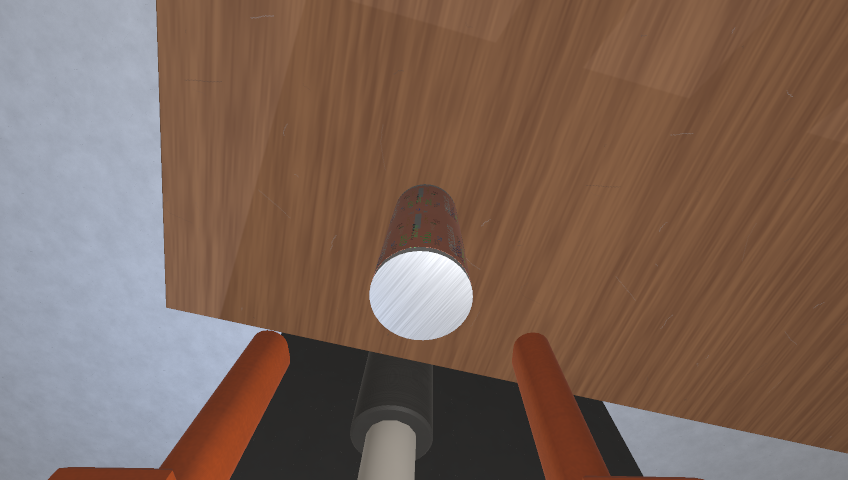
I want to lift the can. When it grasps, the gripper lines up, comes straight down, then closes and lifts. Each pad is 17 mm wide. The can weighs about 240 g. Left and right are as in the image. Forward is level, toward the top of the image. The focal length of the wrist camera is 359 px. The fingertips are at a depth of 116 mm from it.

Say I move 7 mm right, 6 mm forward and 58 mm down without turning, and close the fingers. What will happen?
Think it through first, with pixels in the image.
Open fingertips: (348, 257) and (503, 258)
Their height above the table: 142 mm
Way in: clear.
Between the pads: nothing. They close 8 mm short of it.
Answer: The fingers miss it, and close on air.
